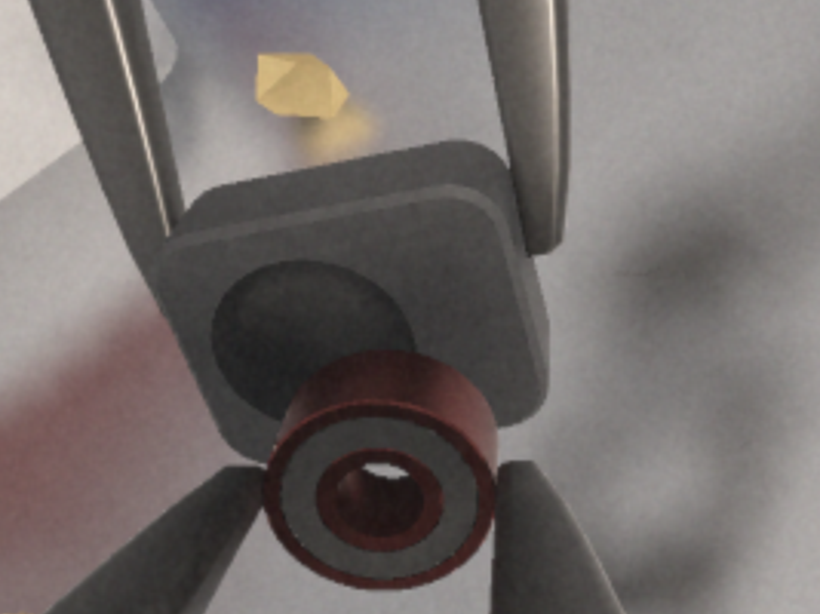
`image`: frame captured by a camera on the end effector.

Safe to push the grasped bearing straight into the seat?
Not yet. Swing the grasped bearing's tail end 5° away from the camera, pivoting on its leading end. Shift the grasped bearing 13.1 mm left and 0.6 mm towards the camera. Then guide it straight in.
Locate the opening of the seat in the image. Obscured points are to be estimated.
(314, 348)
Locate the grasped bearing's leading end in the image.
(391, 443)
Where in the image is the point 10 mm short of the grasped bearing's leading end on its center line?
(381, 491)
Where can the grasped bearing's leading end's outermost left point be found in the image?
(285, 415)
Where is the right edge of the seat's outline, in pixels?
(412, 375)
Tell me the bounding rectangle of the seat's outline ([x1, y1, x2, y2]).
[210, 260, 415, 429]
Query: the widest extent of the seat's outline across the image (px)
207
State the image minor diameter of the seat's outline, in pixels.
166
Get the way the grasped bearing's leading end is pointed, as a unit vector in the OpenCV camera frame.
[-0.04, -0.40, 0.92]
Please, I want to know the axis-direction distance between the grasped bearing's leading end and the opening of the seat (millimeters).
14.1
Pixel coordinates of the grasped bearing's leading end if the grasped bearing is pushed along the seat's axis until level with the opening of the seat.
(406, 377)
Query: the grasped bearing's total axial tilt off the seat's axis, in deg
5
